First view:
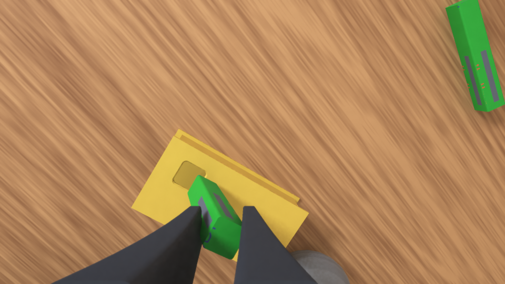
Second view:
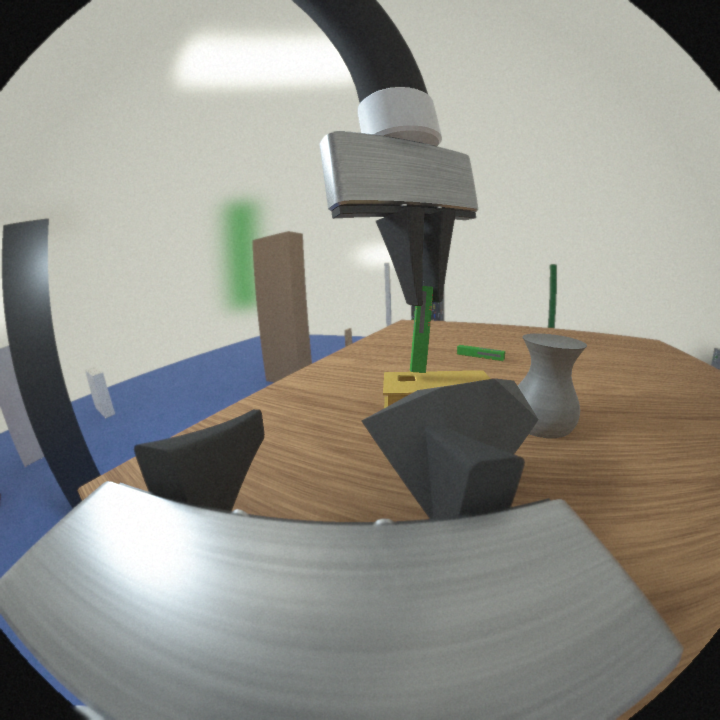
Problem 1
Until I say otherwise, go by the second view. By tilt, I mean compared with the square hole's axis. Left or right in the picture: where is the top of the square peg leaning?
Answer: Right
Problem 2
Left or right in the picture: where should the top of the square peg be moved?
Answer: Left
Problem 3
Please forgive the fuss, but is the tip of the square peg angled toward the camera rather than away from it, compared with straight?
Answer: Yes
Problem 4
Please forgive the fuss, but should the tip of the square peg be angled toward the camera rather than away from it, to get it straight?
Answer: No
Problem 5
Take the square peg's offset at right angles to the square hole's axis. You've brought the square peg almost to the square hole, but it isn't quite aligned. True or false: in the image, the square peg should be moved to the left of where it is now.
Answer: True
